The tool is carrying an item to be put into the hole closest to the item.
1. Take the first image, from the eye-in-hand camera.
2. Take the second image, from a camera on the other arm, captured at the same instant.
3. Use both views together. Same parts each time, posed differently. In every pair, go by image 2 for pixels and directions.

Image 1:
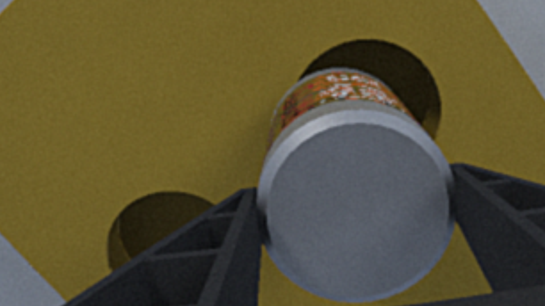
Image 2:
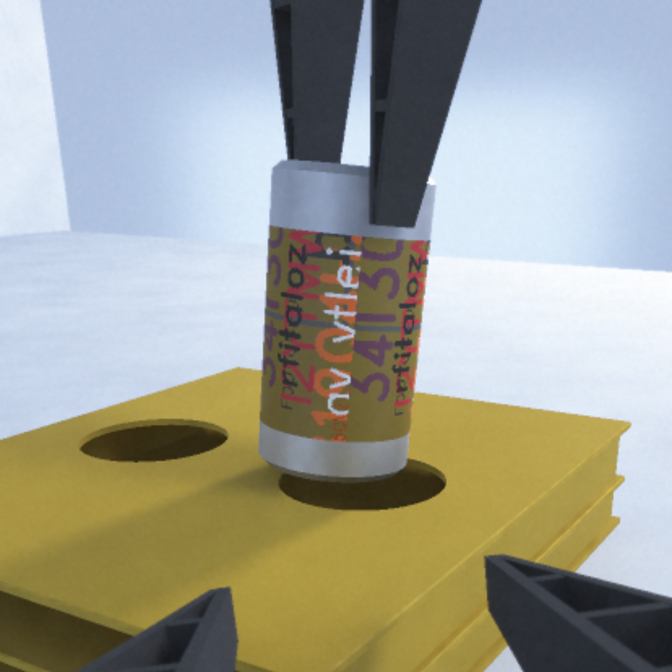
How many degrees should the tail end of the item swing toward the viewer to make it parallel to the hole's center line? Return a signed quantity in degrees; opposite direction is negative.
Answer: 3
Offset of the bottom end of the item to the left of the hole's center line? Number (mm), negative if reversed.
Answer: 8
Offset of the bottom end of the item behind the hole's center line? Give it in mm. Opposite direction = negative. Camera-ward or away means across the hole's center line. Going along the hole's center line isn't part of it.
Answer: 5
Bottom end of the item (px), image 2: (332, 462)

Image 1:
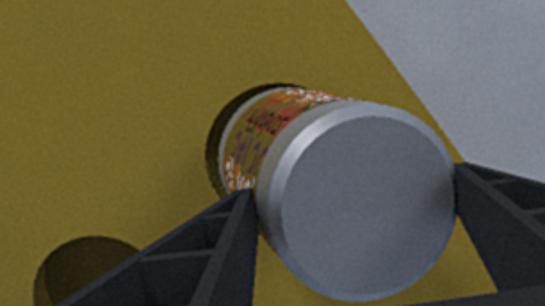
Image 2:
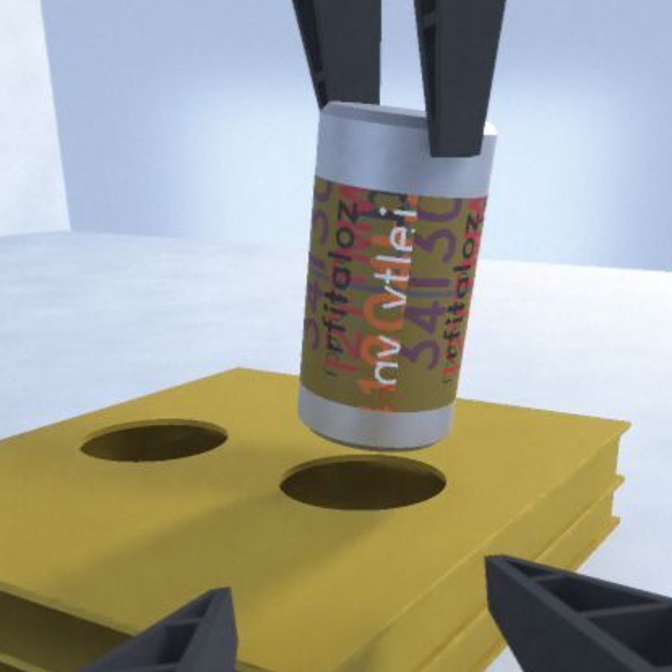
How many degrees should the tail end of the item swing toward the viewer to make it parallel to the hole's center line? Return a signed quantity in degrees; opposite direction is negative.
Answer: -4
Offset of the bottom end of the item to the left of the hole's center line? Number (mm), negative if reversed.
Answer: -3
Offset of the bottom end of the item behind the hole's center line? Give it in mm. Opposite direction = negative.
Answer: 0
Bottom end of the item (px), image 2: (373, 425)

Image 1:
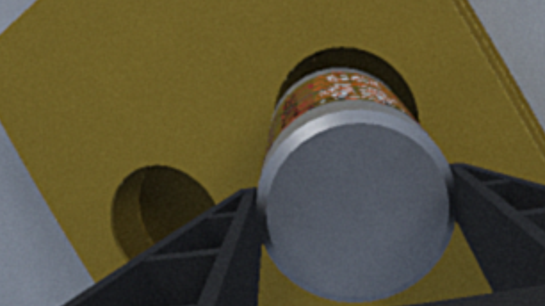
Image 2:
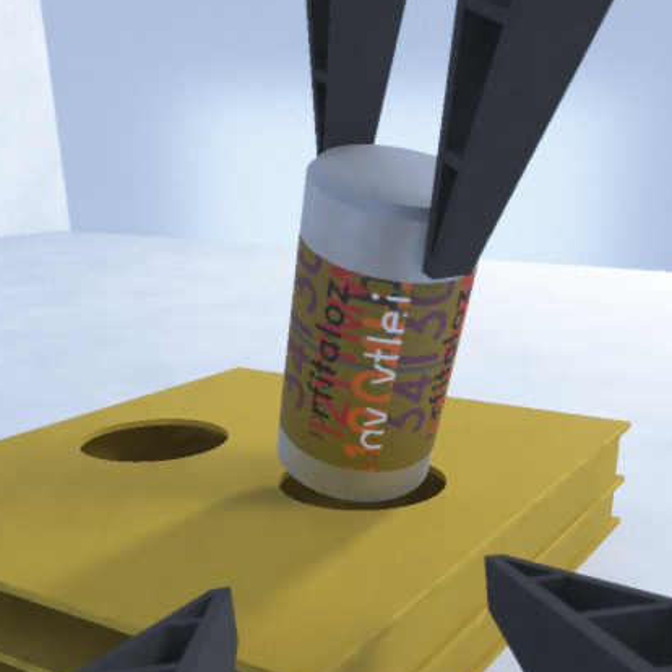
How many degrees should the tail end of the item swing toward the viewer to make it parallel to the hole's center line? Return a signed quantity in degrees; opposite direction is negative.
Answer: -17
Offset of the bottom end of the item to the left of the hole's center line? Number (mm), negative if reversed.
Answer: 3
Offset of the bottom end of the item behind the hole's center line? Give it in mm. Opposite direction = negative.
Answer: -1
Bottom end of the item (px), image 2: (352, 460)

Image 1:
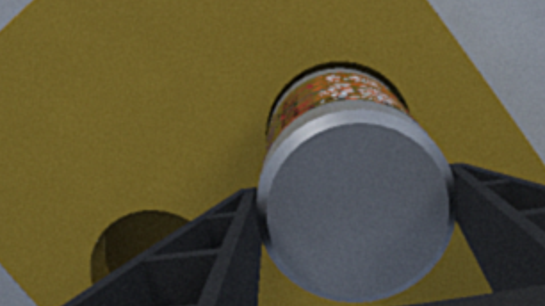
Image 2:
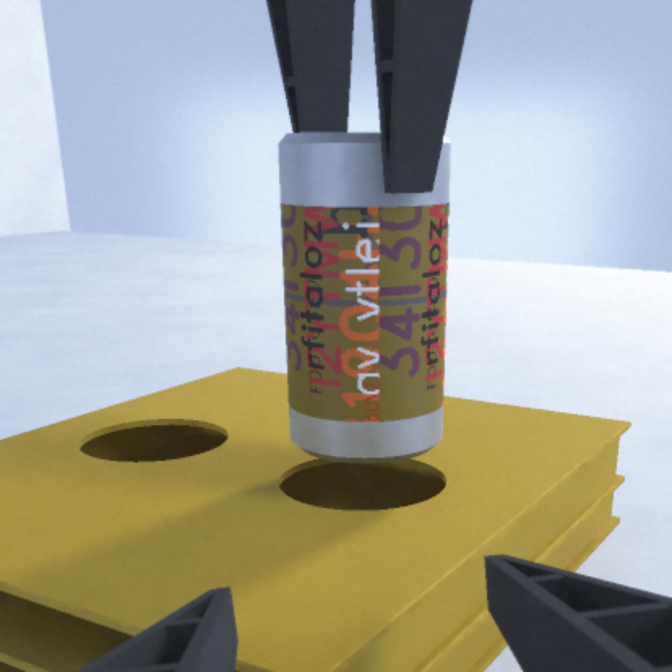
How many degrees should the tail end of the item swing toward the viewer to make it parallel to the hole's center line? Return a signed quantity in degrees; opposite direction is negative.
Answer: 0
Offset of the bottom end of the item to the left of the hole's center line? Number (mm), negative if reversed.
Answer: -1
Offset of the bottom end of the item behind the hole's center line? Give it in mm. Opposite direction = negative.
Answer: 1
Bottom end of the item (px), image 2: (366, 442)

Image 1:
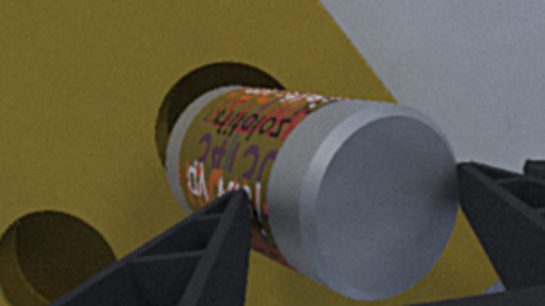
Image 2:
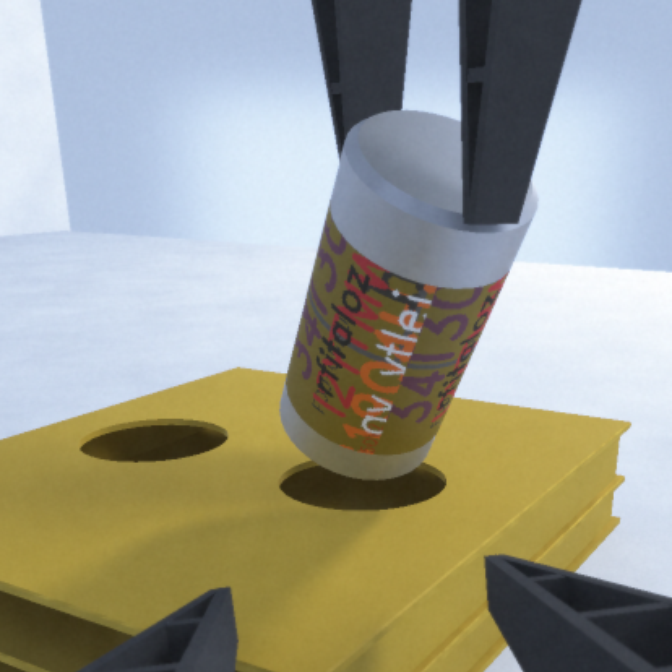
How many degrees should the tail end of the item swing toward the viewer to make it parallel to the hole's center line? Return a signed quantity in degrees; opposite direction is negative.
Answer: -28
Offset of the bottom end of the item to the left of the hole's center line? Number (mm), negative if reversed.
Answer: 2
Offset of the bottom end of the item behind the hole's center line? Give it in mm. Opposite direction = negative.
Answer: -3
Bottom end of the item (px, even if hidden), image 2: (355, 426)
